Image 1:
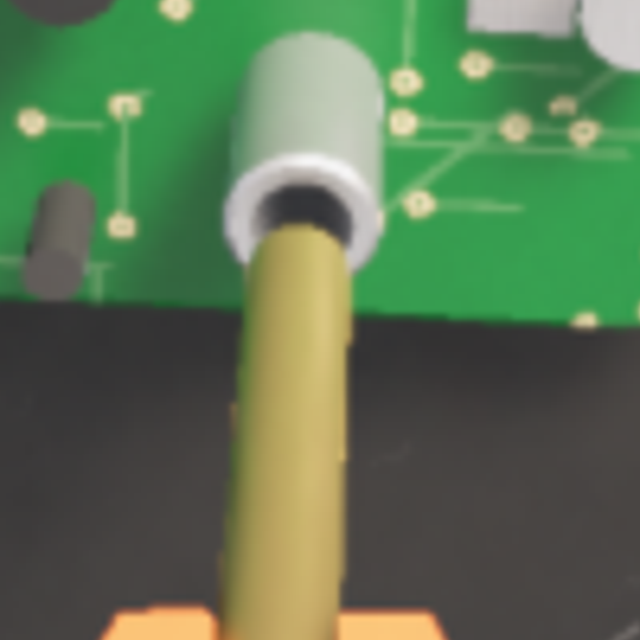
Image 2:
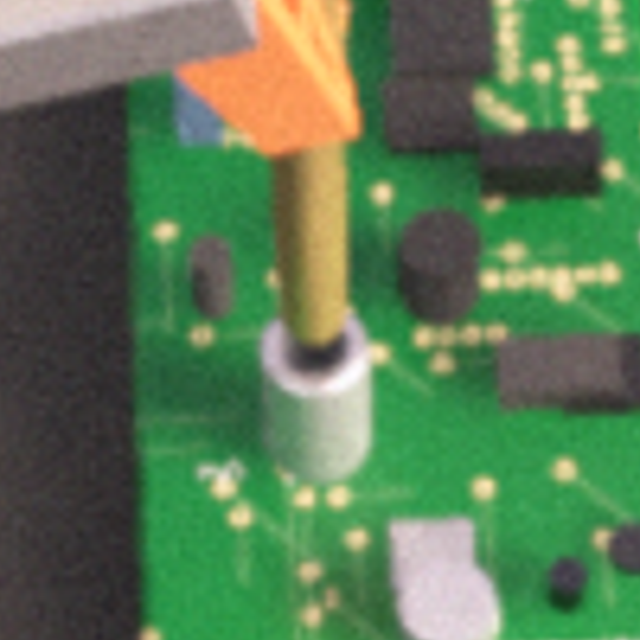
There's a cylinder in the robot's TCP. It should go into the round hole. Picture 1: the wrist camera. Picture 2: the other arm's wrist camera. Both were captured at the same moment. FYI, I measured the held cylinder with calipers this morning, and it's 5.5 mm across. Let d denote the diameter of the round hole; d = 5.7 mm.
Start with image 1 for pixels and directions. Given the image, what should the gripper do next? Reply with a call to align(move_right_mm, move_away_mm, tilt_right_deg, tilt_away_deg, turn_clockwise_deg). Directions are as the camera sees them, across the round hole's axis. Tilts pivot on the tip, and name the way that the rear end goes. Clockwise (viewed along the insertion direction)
align(0.1, 0.1, 0, 0, 0)
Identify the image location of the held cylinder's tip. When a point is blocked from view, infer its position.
(298, 270)
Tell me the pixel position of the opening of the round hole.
(302, 227)
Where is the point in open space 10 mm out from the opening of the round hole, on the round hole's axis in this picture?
(296, 323)
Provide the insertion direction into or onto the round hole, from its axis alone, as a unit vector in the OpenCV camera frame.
[-0.07, -0.42, 0.90]
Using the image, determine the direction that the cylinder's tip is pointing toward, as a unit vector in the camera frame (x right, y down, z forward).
[-0.07, -0.43, 0.90]
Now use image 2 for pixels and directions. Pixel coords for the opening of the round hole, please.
(313, 345)
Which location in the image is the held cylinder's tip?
(312, 313)
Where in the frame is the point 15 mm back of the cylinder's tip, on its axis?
(308, 210)
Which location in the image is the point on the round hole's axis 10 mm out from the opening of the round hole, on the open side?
(310, 279)
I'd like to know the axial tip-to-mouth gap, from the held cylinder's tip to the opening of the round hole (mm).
5
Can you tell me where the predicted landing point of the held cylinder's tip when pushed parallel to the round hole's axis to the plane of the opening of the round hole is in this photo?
(314, 344)
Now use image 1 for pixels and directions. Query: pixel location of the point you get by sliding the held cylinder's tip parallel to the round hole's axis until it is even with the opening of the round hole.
(300, 226)
